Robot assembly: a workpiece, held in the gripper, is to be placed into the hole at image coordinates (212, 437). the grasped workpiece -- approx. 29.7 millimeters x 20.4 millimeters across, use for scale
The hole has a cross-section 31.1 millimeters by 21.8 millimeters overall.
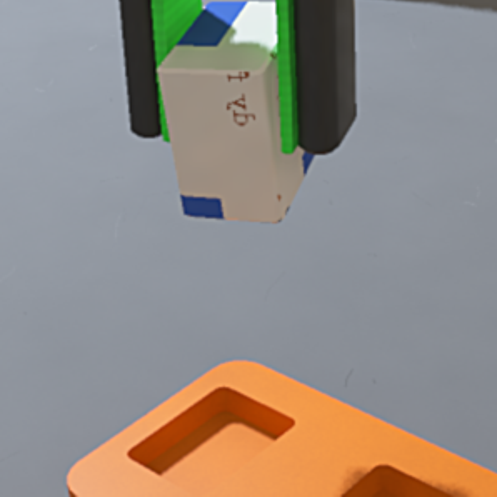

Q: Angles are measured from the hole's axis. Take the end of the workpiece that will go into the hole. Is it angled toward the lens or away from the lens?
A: Away from the lens
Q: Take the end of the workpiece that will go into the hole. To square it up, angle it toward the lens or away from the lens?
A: Toward the lens
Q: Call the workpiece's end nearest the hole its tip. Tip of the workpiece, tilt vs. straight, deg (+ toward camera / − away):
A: -5°
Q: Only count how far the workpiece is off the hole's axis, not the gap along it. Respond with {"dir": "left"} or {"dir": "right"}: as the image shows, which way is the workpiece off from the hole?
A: {"dir": "right"}
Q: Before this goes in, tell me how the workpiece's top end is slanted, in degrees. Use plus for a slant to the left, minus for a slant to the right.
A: +5°
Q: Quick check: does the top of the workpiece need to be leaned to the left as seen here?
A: No.
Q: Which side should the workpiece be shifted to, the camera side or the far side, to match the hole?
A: The camera side, 11.9 mm.
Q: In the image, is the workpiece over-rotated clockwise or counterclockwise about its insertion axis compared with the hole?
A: counterclockwise
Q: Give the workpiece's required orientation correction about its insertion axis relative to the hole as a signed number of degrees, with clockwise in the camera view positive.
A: 23°
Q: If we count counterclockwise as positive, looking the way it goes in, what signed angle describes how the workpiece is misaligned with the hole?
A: 23°
